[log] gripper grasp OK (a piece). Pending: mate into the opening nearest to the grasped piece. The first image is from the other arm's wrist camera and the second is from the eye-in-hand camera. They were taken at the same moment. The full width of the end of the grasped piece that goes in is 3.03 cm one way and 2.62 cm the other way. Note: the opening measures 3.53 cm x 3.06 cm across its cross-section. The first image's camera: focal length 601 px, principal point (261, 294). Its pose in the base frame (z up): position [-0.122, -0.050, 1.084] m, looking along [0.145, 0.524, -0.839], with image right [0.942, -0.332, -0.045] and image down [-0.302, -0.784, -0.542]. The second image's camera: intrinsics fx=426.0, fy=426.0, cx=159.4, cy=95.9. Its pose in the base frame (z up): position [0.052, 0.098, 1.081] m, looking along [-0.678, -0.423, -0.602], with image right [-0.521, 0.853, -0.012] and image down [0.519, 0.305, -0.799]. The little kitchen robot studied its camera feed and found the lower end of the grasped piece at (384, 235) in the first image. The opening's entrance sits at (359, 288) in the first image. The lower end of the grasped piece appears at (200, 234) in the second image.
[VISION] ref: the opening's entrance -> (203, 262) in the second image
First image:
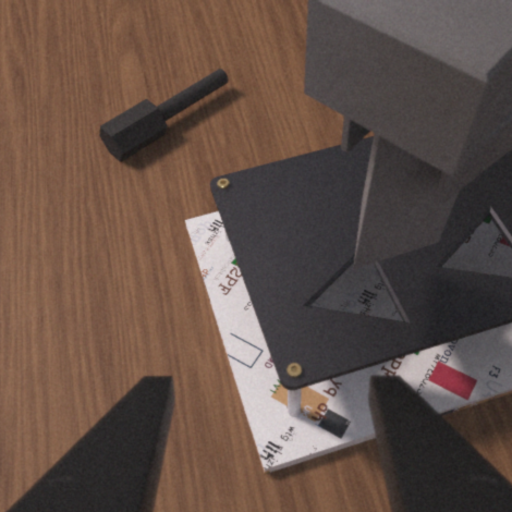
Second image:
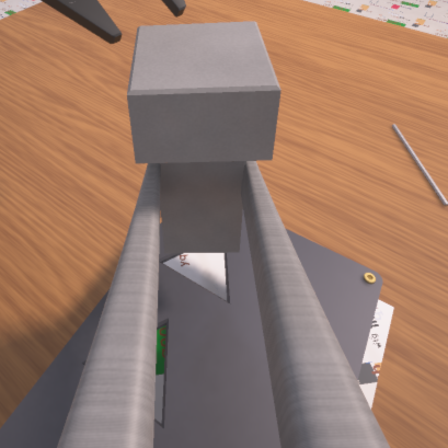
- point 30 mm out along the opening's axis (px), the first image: (368, 238)
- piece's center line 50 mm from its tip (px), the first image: (414, 121)
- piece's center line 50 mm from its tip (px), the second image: (200, 146)
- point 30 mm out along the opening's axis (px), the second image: (207, 223)
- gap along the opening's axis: 29.0 mm
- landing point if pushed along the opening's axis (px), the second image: (197, 272)
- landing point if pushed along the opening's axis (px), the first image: (374, 283)
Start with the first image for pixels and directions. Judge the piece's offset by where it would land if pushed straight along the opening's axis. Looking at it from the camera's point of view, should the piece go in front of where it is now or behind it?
front
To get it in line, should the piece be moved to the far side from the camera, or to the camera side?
To the camera side, 3.3 mm.
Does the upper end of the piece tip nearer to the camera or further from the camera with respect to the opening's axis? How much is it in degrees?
nearer, 3°
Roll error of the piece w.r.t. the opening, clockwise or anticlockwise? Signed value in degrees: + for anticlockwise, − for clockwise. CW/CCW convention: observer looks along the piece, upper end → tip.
+32
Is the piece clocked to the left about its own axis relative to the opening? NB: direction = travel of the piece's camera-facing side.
no
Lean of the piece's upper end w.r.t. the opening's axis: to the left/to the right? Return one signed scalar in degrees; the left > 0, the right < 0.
-2
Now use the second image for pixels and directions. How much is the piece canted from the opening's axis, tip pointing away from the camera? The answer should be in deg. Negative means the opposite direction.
-1
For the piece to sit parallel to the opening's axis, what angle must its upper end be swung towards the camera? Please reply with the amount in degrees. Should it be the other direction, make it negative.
+1
